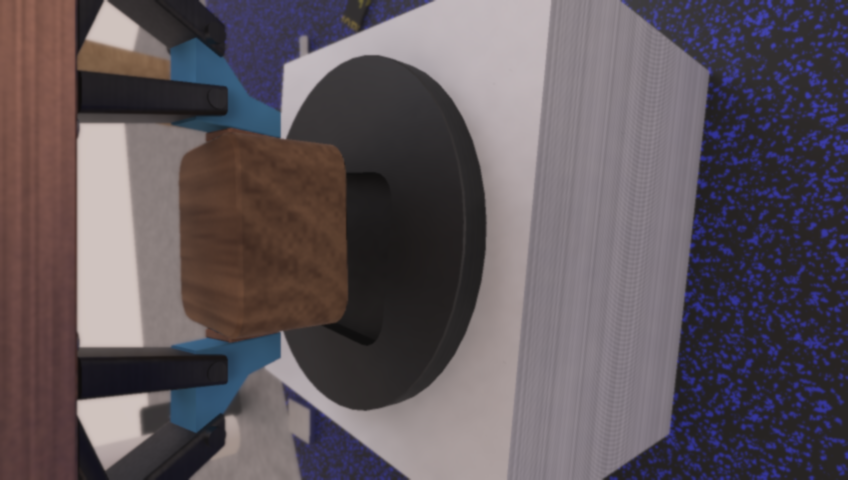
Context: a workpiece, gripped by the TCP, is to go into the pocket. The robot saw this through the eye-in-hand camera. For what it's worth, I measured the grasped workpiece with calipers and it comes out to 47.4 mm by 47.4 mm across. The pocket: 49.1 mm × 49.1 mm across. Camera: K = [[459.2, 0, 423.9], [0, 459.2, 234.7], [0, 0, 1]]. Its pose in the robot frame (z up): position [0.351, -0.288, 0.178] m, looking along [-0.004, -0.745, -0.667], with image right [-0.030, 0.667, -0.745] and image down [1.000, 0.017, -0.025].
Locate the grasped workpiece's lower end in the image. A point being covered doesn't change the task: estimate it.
(305, 234)

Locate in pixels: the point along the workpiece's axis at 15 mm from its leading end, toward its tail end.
(254, 235)

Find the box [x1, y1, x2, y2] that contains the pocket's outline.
[297, 171, 394, 353]

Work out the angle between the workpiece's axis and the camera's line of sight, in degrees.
62.8 deg

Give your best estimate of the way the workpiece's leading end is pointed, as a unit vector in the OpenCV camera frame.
[0.75, -0.02, 0.67]

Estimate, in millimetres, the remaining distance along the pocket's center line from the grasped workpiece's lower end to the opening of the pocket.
11.0 mm

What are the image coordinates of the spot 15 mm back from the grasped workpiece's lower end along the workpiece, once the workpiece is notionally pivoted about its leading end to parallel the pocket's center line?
(254, 232)

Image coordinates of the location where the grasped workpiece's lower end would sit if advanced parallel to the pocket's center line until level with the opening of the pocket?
(337, 235)

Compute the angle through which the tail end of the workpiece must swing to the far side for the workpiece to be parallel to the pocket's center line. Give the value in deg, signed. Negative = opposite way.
-0.1

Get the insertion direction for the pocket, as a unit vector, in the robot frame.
[0.00, 0.00, -1.00]

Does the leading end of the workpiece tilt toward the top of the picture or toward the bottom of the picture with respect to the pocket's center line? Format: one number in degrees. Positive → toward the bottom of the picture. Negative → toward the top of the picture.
-2.5

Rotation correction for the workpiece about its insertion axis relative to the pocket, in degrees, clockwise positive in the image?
+5.5

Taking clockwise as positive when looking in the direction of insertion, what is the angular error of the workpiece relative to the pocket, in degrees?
-5.5°

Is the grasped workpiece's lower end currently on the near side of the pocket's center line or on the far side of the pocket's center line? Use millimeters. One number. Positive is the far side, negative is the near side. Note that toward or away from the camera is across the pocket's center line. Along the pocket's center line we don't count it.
1.1

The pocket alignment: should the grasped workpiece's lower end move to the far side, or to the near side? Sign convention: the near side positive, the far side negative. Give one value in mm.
1.1

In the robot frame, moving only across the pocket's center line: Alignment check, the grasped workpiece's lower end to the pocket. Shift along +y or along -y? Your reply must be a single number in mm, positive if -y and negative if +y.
-1.2
